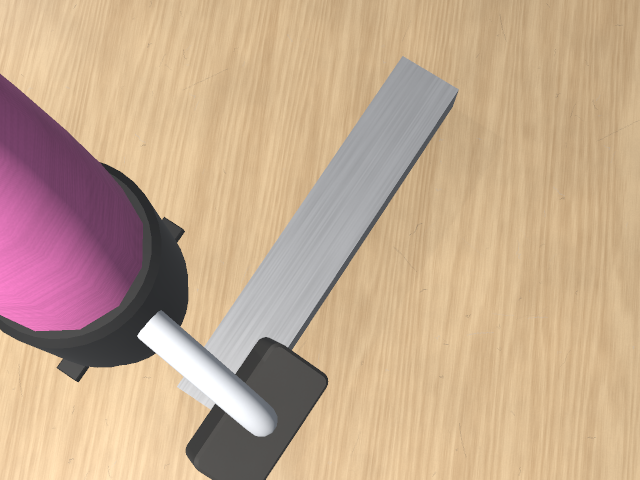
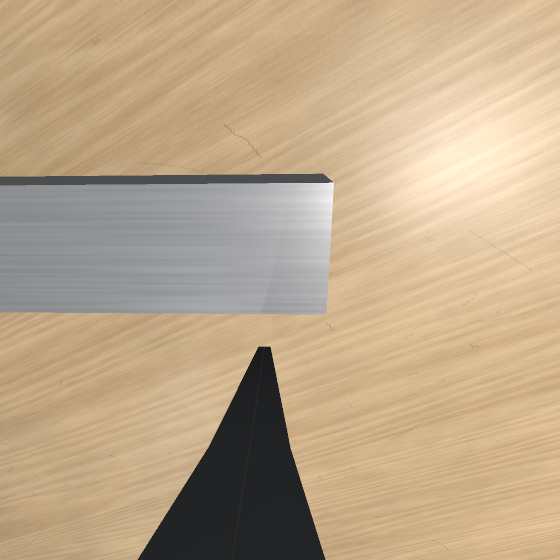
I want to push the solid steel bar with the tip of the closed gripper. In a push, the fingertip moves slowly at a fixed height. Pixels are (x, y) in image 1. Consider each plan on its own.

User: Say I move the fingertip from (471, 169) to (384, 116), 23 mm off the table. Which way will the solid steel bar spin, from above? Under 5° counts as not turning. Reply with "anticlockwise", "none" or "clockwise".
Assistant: anticlockwise

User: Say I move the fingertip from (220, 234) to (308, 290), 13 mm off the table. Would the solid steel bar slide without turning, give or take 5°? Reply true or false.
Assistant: false

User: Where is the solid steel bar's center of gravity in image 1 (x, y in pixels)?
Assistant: (323, 238)

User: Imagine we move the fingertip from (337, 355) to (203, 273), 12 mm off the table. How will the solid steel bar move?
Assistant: It slides, and turns clockwise by about 30° (seen from above).

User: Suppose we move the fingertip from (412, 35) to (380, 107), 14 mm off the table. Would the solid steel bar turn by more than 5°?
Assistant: No

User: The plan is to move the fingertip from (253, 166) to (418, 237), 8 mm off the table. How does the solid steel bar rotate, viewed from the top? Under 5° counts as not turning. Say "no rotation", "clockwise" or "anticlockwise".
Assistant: clockwise
